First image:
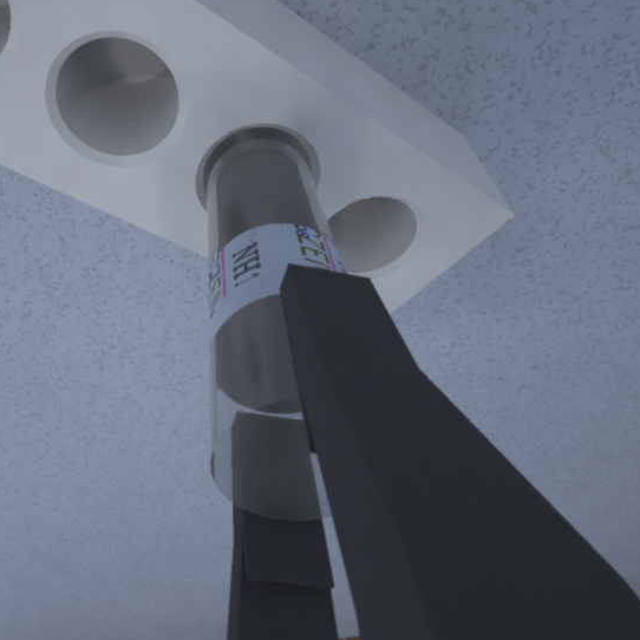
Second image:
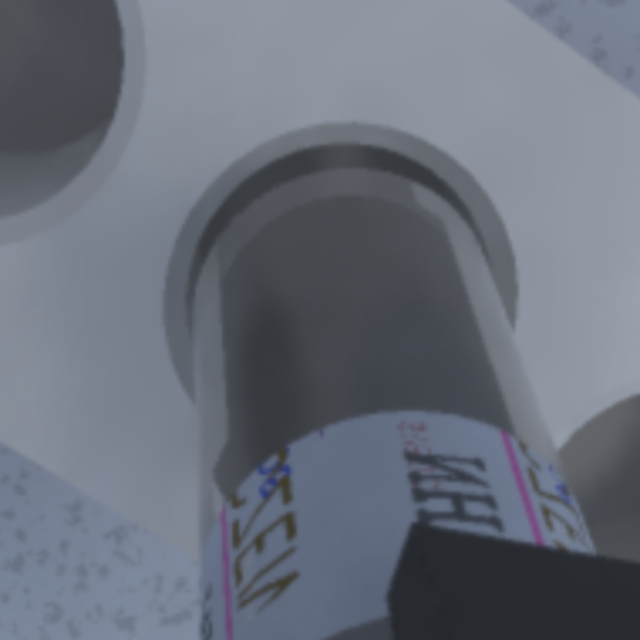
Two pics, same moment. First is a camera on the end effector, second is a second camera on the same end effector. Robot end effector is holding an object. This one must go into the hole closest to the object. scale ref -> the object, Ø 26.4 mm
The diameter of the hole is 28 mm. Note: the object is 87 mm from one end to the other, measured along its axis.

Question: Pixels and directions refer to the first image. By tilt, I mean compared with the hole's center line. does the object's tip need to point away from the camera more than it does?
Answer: no

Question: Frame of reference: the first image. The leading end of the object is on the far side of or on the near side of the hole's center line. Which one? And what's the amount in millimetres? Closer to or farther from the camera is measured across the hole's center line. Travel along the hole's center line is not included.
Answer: far side, 0.4 mm

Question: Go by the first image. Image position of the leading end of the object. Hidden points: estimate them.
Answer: (258, 188)

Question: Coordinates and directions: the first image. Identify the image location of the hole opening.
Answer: (257, 181)

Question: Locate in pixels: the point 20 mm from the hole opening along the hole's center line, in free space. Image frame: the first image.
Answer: (266, 231)

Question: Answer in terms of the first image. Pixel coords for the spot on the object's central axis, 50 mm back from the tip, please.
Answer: (279, 303)

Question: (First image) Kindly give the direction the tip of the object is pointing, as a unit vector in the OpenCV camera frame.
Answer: [0.00, -0.63, 0.77]

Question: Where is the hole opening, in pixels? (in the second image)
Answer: (339, 309)

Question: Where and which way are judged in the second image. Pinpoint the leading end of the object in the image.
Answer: (340, 311)

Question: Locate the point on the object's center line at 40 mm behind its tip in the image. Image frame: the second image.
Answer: (387, 556)

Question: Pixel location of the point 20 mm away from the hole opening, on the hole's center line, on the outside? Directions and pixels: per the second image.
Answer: (352, 370)

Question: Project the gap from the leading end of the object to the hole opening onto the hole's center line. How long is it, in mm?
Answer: 2.5 mm

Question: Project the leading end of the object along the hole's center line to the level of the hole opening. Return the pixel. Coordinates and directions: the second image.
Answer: (339, 304)

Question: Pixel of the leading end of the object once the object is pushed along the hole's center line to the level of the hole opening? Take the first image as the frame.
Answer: (257, 183)

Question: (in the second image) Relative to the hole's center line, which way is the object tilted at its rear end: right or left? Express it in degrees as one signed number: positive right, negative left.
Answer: 2.4

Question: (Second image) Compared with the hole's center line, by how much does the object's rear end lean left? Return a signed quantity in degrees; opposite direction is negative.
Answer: -2.4
